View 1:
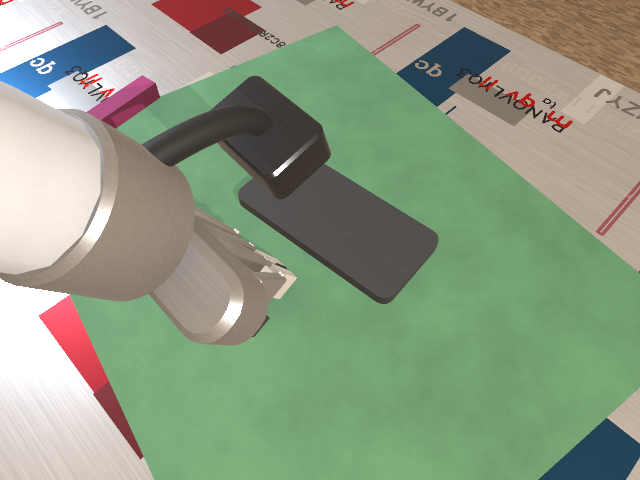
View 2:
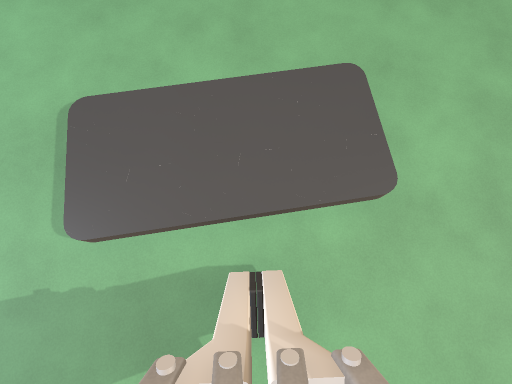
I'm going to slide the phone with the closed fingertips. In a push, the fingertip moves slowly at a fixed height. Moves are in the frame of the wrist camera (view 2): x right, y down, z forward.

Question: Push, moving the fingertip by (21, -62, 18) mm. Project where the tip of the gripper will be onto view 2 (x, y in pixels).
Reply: (299, 152)

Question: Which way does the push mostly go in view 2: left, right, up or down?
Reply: up

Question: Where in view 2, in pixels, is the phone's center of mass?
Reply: (228, 146)

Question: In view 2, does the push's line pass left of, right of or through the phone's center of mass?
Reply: Right of it

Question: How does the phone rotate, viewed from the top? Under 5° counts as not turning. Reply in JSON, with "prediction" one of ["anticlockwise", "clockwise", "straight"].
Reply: {"prediction": "anticlockwise"}

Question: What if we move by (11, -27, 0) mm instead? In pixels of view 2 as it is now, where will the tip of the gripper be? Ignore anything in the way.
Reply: (283, 228)

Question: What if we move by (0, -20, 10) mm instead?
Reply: (256, 240)

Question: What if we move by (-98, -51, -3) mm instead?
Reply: (20, 173)
